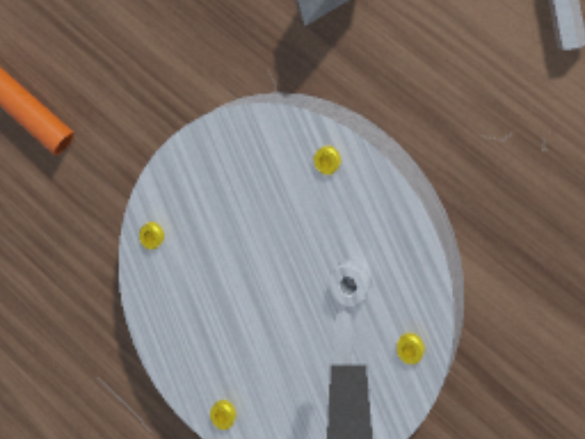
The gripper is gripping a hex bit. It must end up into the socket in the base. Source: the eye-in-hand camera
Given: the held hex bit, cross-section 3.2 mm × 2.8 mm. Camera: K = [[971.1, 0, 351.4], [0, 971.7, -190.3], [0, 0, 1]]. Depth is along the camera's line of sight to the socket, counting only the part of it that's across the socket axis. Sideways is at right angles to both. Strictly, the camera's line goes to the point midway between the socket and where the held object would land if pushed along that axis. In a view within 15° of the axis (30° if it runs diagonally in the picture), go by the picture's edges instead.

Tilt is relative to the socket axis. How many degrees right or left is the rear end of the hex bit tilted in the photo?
14° right.
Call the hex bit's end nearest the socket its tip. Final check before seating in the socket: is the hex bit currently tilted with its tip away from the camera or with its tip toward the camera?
It is tilted with its tip 14° away from the camera.
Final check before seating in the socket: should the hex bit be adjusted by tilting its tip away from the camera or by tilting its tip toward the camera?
It should be adjusted by tilting its tip 14° toward the camera.
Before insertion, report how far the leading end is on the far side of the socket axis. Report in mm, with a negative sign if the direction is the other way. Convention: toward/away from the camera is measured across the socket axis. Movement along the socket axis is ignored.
-4.3
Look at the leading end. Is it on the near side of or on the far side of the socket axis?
near side
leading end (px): (343, 319)
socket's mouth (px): (347, 286)
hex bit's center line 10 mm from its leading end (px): (343, 345)
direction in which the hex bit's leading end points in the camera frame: [-0.01, 0.08, 1.00]
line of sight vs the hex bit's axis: 23°
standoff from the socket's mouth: 16.1 mm
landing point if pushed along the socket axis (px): (371, 281)
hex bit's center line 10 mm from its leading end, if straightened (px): (323, 346)
